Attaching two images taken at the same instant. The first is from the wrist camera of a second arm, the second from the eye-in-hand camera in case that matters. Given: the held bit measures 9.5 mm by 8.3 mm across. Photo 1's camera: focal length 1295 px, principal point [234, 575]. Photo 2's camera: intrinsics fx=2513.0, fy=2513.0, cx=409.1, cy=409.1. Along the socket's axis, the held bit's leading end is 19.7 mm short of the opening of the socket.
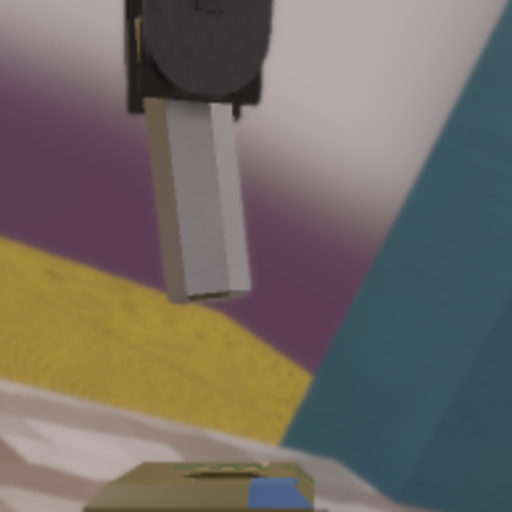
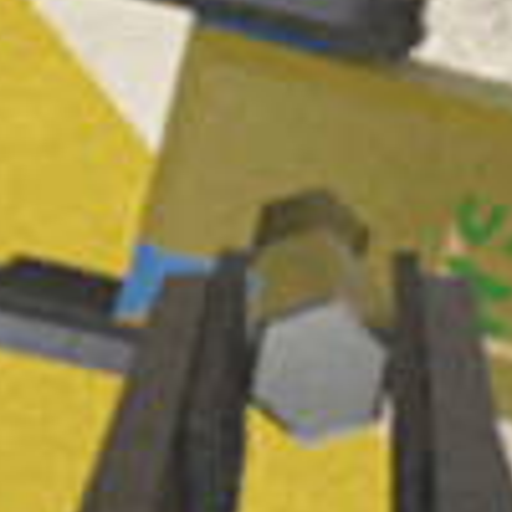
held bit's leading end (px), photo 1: [209, 300]
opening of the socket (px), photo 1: [224, 475]
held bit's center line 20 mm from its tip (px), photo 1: [189, 115]
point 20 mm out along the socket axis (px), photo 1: [223, 297]
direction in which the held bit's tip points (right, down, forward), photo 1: [0.11, 0.98, 0.15]
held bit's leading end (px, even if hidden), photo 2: [310, 292]
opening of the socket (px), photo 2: [308, 247]
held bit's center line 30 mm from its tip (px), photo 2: [319, 369]
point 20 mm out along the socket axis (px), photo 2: [305, 313]
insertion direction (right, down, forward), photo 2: [-0.03, -0.29, 0.96]
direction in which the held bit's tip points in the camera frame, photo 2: [-0.06, -0.20, 0.98]
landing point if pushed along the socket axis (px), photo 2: [313, 228]
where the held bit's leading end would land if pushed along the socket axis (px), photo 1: [211, 475]
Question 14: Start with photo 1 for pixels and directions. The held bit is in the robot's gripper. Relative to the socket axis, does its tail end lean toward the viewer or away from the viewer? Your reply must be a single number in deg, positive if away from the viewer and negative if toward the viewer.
0.6
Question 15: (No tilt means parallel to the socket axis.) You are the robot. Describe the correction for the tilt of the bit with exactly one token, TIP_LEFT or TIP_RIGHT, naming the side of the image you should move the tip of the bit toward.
TIP_LEFT
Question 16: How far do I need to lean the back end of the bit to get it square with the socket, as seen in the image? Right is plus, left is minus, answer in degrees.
6.0°
